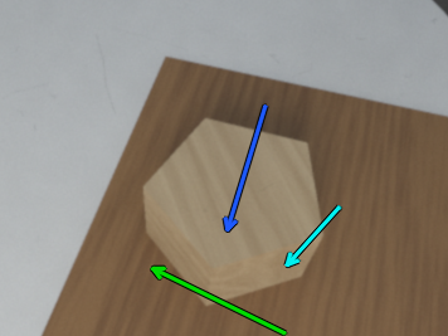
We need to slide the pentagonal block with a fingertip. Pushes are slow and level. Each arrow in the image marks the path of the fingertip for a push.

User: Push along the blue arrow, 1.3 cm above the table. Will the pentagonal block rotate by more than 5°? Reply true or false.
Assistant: false
